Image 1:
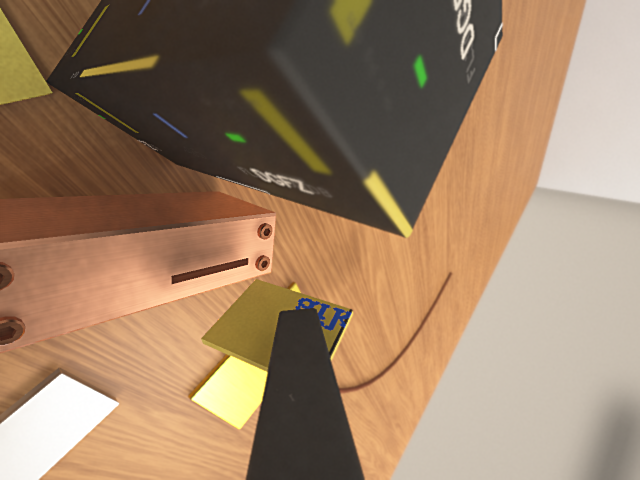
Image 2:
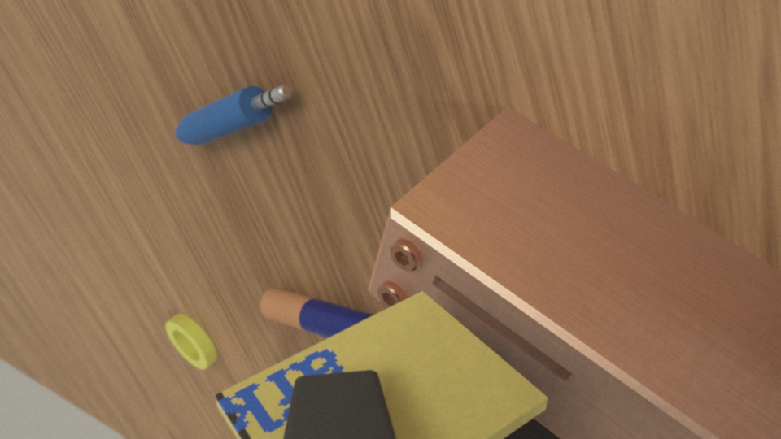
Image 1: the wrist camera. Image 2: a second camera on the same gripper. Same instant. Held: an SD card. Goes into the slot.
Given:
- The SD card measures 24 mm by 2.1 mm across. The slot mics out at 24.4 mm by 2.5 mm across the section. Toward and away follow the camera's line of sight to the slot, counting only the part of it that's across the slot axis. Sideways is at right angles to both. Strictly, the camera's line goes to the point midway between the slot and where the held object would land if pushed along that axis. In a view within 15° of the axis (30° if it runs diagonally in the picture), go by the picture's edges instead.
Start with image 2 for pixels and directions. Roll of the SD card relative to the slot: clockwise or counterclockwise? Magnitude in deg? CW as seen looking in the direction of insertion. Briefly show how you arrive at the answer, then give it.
Across its leading end, its midline runs from (423, 295) to (547, 402)
Matched to the slot, that would run from (426, 277) to (540, 420)
So it's rolled about 19° counterclockwise
Answer: Counterclockwise, 19°
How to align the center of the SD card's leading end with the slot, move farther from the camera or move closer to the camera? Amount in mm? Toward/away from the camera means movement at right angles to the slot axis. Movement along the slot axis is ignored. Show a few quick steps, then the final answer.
Image 2: leading end at (479, 344), slot at (498, 326)
Image 1: leading end at (231, 307), slot at (213, 269)
Let g be the gap along the axis, d the offset away from image 2's camera, and s the offset to the right in image 2
s ≈ -0.6 mm
In image 2 it looks 3.4 mm out along the axis: 0.8 g + 0.6 d = 3.4
In image 1 it looks 10.4 mm out along the axis: 0.62 g - 0.48 d - 0.62 s = 10.4
Solving: g = 10.1 mm, d = -7.8 mm
Answer: Farther, 7.8 mm
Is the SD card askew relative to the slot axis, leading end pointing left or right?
Right
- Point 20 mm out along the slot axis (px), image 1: (254, 297)
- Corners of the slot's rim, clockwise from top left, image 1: (171, 275), (248, 257), (248, 264), (171, 284)
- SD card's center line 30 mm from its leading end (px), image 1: (329, 344)
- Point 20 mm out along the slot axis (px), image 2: (423, 421)
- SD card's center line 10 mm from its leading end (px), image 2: (419, 379)
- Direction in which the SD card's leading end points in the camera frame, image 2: [0.82, -0.34, 0.47]
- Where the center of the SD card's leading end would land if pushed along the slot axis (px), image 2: (516, 298)
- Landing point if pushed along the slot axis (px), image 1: (213, 293)
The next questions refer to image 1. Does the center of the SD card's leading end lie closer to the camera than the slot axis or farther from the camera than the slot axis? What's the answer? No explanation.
Farther
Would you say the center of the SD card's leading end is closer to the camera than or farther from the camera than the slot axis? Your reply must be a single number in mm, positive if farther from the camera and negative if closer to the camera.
+5.5
